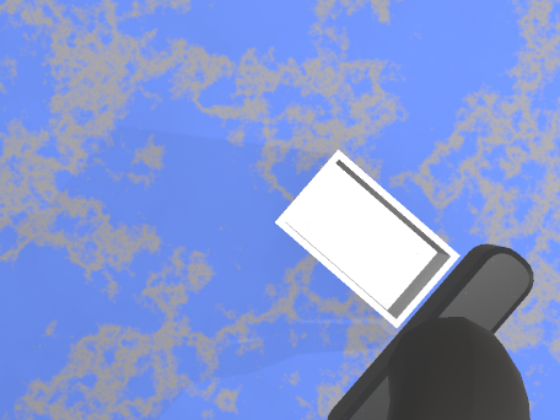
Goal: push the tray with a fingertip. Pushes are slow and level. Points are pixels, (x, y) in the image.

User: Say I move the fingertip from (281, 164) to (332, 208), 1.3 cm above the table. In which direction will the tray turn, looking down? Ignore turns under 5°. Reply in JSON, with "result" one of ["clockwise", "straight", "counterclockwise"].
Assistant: {"result": "straight"}
